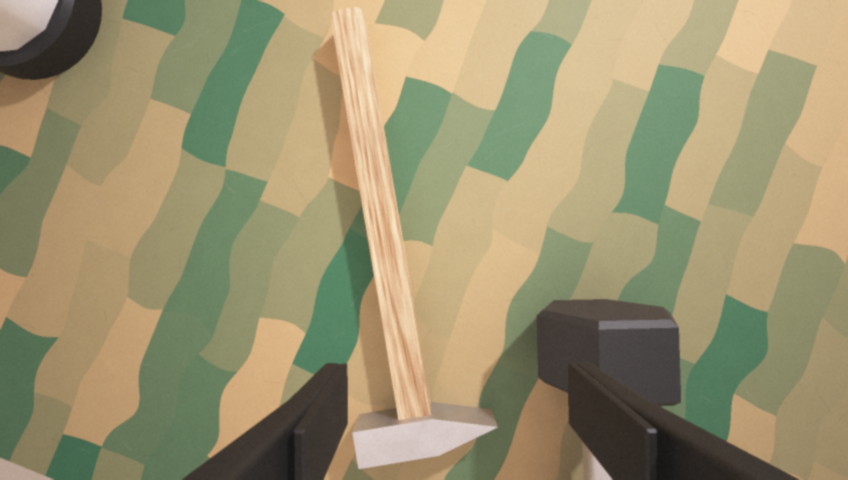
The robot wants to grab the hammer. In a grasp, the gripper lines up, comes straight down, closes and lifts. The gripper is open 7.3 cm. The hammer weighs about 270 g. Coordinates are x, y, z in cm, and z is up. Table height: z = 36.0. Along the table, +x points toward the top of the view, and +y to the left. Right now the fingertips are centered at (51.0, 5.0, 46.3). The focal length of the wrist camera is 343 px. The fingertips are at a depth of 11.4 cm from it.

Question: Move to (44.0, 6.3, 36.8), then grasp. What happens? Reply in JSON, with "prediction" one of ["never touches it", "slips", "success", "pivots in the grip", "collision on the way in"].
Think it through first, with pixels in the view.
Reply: Open fingertips: (362, 438) and (482, 438)
Their height above the table: 0.8 cm
Way in: a finger hits the hammer at (357, 462).
Answer: {"prediction": "collision on the way in"}
